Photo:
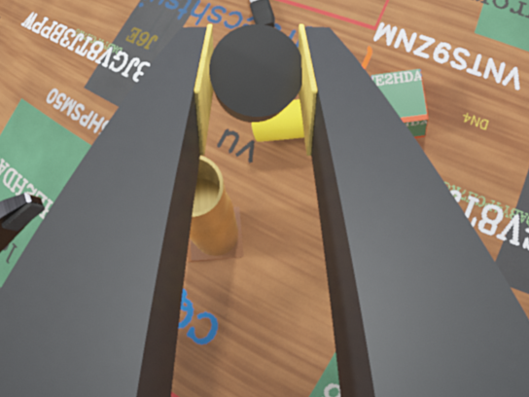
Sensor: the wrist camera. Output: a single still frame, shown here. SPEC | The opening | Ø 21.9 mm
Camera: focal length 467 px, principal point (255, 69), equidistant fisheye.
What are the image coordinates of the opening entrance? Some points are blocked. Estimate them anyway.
(191, 185)
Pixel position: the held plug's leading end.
(251, 93)
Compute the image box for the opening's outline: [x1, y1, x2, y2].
[162, 157, 219, 213]
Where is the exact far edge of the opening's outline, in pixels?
(185, 158)
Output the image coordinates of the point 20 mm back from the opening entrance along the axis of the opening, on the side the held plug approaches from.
(183, 169)
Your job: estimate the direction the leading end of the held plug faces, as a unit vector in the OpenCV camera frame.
[-0.06, 0.25, 0.97]
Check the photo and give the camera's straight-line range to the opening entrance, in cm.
17.8 cm
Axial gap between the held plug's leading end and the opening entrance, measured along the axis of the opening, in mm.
45 mm
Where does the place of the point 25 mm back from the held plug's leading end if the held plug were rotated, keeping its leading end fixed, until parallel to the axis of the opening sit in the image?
(250, 50)
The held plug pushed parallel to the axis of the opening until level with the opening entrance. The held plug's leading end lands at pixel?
(252, 144)
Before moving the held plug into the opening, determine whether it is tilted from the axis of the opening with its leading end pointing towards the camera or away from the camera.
Away
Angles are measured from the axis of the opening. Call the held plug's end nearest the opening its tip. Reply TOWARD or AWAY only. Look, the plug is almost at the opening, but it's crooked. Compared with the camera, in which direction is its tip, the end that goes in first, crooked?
AWAY
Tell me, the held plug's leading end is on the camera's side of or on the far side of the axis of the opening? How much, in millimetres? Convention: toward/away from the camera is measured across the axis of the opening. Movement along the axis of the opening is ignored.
Far side, 11 mm
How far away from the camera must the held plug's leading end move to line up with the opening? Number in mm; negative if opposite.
-11
